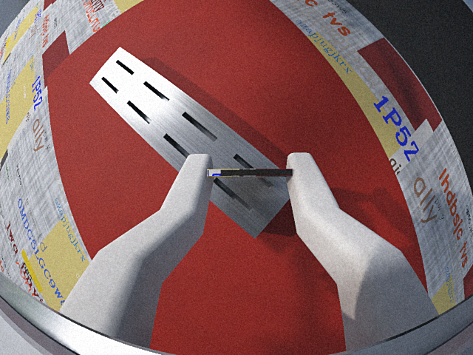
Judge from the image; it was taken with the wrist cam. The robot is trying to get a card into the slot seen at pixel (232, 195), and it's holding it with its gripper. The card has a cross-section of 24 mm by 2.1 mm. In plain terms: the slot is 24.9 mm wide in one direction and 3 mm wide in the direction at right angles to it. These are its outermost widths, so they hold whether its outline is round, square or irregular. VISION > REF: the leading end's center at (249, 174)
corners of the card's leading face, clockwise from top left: (221, 172), (277, 172), (277, 177), (221, 177)
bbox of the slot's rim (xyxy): [212, 177, 253, 213]
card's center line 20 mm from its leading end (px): (249, 173)
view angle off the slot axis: 5.0 degrees
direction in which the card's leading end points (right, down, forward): [0.06, 0.01, 1.00]
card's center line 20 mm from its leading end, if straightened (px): (249, 170)
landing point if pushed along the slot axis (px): (249, 177)
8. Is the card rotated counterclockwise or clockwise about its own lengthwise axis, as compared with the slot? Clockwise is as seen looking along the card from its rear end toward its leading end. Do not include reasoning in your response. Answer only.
counterclockwise
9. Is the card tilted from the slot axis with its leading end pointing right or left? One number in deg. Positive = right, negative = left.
-0.3
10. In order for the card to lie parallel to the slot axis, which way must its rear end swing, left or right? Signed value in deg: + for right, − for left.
-0.3
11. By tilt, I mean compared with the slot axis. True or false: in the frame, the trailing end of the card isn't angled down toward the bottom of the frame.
False
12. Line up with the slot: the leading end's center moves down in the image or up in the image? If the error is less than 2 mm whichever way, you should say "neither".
down
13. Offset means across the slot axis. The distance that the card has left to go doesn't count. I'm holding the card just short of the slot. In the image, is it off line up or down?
up
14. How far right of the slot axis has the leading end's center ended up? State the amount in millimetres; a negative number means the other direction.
8.4
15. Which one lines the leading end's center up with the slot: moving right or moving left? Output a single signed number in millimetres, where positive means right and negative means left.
-8.4
